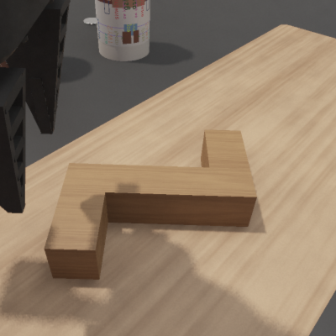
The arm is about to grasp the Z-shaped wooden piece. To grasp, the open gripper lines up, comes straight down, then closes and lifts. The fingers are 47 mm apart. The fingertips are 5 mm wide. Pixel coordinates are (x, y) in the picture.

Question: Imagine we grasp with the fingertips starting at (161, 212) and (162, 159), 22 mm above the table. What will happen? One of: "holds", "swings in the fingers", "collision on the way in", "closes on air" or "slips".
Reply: holds
